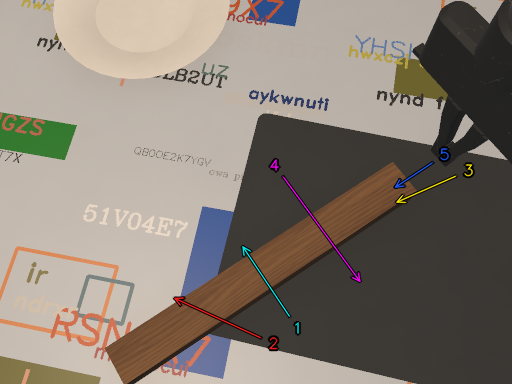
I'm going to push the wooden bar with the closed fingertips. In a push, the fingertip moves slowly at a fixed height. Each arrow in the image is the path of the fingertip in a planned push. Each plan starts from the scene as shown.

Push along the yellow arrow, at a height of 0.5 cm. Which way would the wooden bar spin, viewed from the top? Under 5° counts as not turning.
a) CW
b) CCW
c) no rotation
c

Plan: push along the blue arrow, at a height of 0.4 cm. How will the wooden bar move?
It slides along with almost no turn.
